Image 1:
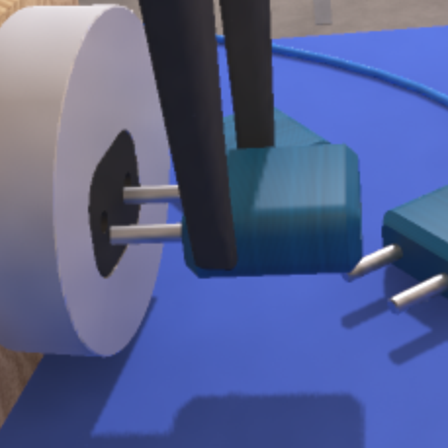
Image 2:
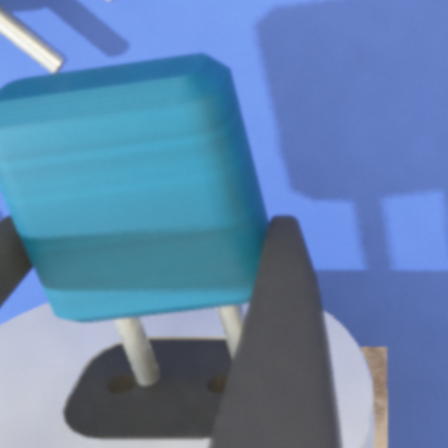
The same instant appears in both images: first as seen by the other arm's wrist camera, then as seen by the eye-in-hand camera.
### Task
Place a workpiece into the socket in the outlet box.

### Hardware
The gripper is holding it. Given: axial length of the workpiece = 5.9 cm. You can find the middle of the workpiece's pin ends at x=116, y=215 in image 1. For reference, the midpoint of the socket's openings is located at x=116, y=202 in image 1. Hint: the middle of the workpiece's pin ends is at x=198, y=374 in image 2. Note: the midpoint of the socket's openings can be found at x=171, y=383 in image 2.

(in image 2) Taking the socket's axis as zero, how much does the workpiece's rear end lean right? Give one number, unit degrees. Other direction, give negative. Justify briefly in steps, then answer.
Tip at x=198, y=374
50 mm back along its center line: x=116, y=130
If it were straight, that would be at x=160, y=126
The difference has a component of 44.3 px left
At about 6.59 px/mm, that's 44.3 / 6.59 = 6.7 mm
Its rear end leans asin(6.7 / 50) = 8° that way, so its tip points right
=> -8
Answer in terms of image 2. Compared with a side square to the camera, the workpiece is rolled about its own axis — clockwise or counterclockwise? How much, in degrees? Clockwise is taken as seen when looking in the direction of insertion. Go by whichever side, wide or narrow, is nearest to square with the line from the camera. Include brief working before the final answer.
Across its tip, its midline runs from x=139, y=381 to x=258, y=367
Square to the camera, that would run from x=137, y=396 to x=257, y=353
So it's rolled about 23° clockwise
=> clockwise, 23°
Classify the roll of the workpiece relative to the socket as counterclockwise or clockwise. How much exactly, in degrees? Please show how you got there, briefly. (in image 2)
Across its tip, its midline runs from x=139, y=381 to x=258, y=367
Matched to the socket, that would run from x=139, y=381 to x=258, y=367
So it's rolled about 0°
=> 0°
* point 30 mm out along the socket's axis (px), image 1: x=234, y=205
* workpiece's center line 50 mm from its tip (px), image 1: x=323, y=206
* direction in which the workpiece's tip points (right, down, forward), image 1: [-0.99, 0.07, 0.13]
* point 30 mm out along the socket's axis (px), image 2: x=147, y=247
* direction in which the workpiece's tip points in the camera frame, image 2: [0.14, 0.86, 0.49]
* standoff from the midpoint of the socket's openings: 1.7 mm
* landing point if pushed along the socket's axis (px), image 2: x=199, y=381
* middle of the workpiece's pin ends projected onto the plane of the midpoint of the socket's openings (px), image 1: x=110, y=215
